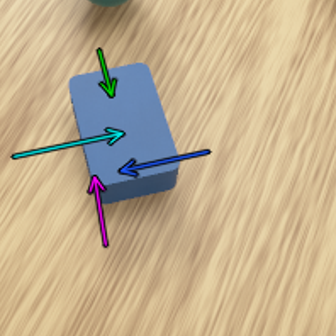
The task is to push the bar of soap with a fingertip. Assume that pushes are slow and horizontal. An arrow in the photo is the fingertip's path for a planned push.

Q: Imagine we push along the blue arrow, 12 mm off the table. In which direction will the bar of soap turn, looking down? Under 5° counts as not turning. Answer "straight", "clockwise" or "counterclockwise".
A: clockwise
